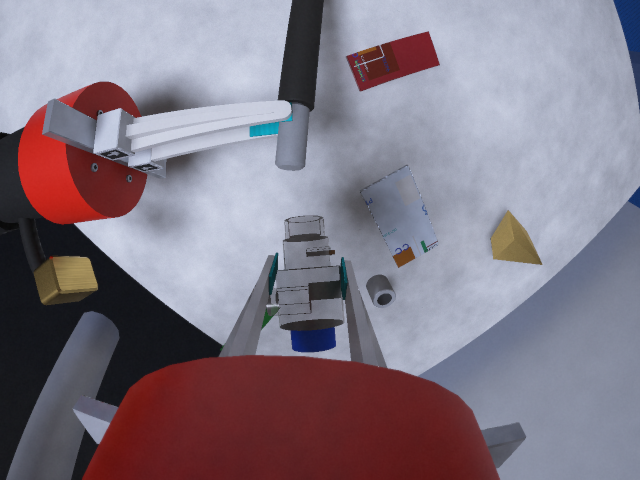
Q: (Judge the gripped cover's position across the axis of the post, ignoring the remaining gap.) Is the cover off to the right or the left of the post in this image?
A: The right

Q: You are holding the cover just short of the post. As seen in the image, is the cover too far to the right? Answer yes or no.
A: Yes

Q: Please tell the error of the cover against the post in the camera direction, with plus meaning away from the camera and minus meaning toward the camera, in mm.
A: +7.8 mm

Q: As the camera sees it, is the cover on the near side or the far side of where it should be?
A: the far side

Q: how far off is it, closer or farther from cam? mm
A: farther, 7.8 mm

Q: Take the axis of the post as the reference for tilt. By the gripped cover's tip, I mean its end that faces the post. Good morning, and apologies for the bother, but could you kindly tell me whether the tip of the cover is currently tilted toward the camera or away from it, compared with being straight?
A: Away

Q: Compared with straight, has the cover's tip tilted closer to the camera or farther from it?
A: Farther from the camera.

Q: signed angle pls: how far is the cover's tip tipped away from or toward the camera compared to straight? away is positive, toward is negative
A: +7°

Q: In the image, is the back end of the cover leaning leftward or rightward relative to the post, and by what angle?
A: Rightward, 8°
